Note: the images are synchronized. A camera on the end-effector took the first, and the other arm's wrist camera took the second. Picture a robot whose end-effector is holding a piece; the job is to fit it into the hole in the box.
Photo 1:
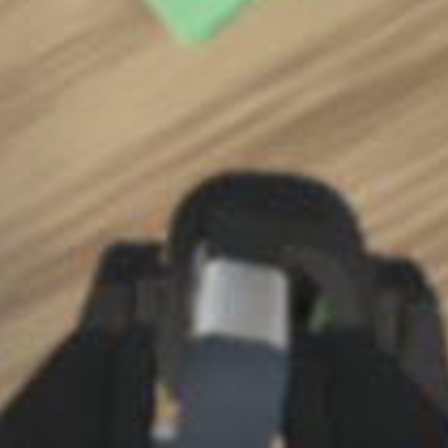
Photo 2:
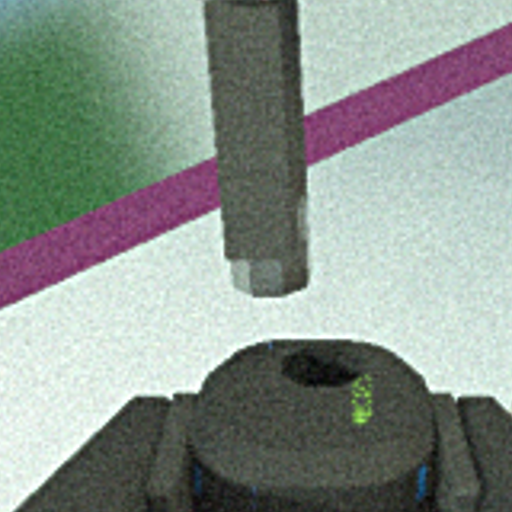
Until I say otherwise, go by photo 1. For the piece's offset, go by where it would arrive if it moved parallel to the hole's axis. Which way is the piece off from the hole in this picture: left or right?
left

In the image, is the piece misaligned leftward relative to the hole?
Yes

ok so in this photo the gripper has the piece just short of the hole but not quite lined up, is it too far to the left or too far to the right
too far to the left

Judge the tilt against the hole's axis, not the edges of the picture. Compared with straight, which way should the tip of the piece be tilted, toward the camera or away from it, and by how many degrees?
Toward the camera, 2°

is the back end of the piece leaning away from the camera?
no

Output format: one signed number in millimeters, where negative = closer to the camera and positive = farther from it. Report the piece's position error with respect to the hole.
-6

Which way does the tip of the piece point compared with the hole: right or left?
Right

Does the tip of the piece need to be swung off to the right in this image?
No.

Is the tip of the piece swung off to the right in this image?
Yes.
